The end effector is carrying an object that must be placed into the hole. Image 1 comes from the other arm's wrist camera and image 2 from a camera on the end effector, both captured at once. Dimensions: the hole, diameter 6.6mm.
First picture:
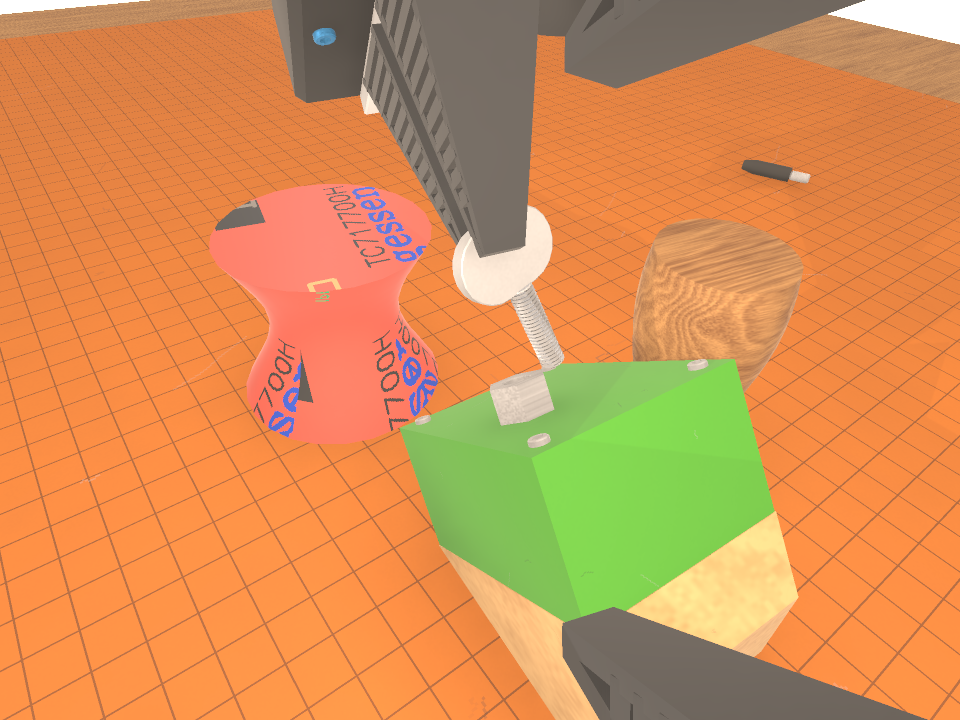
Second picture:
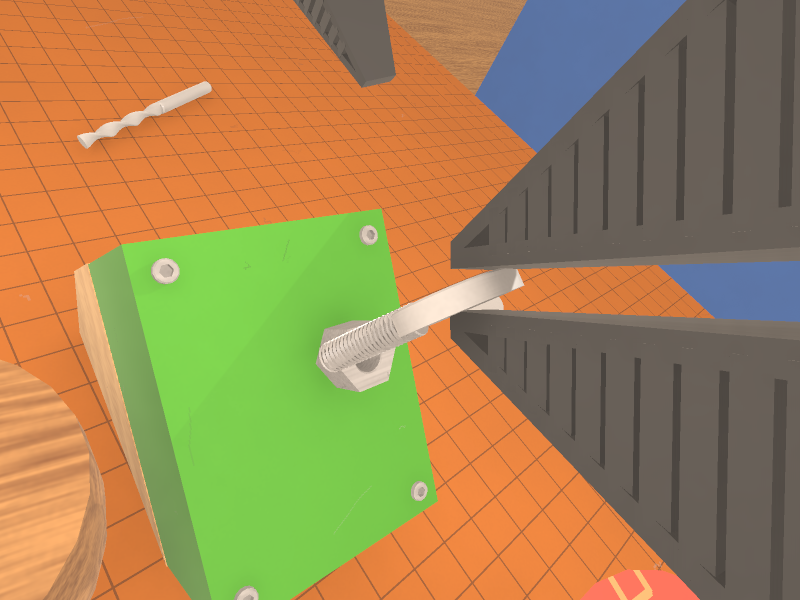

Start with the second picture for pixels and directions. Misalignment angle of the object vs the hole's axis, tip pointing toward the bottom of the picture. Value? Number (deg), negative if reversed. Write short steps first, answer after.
Tip at (330, 357)
30 mm back along its center line: (462, 298)
If it were straight, that would be at (443, 370)
The difference has a component of 75.5 px toward the top of the picture
At about 6.8 px/mm, that's 75.5 / 6.8 = 11.1 mm
Its back end leans asin(11.1 / 30) = 22° that way, so its tip points toward the bottom of the picture
Answer: 22
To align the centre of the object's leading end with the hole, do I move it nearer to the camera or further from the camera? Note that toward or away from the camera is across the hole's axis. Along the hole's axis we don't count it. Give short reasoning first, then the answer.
The second picture: tip at (330, 357), hole at (368, 355)
The first picture: tip at (552, 361), hole at (516, 379)
Let g be the gap along the axis, d the offset away from the second picture's camera, and s the offset downward in the second picture
s ≈ 1.1 mm
In the second picture it looks -7.1 mm out along the axis: 0.59 g + 0.81 d - 0.01 s = -7.1
In the first picture it looks 1.6 mm out along the axis: 0.98 g - 0.02 d + 0.17 s = 1.6
Solving: g = 1.2 mm, d = -9.7 mm
Answer: Further
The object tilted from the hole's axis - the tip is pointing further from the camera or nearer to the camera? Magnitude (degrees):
Nearer, 11°
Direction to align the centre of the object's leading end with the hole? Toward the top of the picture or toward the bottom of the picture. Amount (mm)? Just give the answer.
Up, 1.1 mm
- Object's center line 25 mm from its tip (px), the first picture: (512, 272)
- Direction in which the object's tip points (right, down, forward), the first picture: [0.40, 0.76, 0.50]
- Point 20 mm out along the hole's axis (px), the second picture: (437, 362)
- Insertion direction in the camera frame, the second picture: [-0.62, 0.03, 0.78]
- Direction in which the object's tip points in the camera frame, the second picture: [-0.74, 0.37, 0.56]
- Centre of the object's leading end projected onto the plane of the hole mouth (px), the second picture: (326, 357)
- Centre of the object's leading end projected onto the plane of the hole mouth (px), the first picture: (554, 366)
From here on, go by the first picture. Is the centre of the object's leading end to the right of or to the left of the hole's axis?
Right
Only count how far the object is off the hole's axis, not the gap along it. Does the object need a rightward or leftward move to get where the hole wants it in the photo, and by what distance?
Leftward, 9.4 mm
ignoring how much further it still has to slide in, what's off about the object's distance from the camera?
it's too far
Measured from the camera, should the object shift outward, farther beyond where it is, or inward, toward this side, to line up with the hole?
Inward
